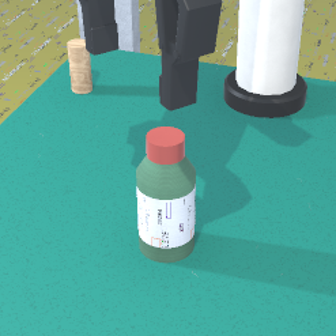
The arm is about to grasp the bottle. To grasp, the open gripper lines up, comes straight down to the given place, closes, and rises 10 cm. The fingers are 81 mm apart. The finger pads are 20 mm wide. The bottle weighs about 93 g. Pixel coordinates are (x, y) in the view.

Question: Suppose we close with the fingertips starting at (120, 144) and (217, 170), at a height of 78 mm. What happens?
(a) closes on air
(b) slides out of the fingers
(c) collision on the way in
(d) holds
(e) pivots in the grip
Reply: d
